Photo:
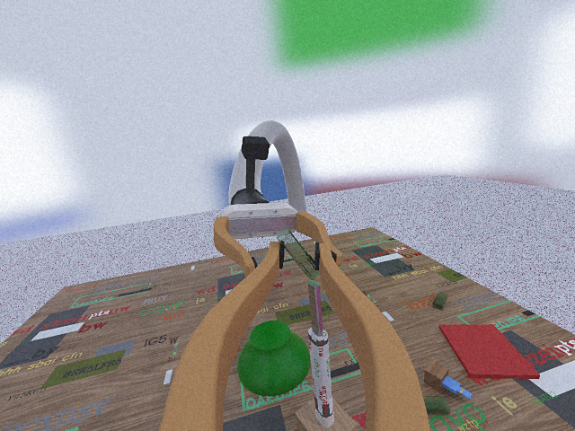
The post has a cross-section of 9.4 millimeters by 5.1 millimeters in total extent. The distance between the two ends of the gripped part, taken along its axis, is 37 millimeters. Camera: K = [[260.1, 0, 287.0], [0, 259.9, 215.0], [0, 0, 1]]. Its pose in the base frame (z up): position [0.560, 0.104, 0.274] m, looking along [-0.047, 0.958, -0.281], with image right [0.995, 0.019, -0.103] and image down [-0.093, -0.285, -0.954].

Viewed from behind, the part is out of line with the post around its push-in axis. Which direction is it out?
Clockwise

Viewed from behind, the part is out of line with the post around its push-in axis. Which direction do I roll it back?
Counterclockwise

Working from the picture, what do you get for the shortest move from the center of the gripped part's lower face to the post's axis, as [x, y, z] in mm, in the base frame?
[-1.0, 1.4, 0.0]

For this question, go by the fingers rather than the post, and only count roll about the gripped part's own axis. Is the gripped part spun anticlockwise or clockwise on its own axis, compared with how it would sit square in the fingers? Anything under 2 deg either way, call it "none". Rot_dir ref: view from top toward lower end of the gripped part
anticlockwise

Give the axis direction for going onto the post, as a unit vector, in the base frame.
[0.00, 0.00, -1.00]

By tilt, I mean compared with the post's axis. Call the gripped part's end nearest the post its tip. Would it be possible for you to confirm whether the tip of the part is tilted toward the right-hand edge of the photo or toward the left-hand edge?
It is tilted toward the right-hand edge.

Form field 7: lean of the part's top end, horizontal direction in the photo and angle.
Left, 31°

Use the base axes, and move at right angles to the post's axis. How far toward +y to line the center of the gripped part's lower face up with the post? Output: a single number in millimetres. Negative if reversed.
1.4

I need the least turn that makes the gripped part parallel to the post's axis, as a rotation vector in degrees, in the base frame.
[1, 31, 0]
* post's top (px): (313,283)
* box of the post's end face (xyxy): [306, 279, 320, 287]
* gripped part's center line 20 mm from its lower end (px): (297,252)
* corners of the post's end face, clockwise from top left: (306,282), (312,279), (320,284), (314,287)
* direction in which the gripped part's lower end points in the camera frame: [0.60, 0.77, 0.20]
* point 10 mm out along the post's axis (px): (312,271)
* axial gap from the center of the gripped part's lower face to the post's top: 8.9 mm
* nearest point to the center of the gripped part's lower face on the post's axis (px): (312,272)
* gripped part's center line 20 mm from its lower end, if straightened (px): (311,247)
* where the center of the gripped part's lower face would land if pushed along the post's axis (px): (315,284)
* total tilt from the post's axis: 31 deg
